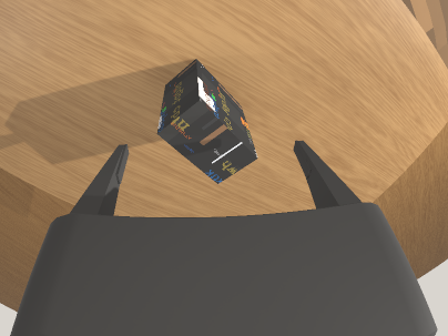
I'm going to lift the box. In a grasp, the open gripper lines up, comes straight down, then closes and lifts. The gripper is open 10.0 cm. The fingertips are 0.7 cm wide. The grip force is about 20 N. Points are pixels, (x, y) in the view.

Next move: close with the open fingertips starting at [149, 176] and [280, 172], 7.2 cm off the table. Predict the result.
It slips out as the fingers close.
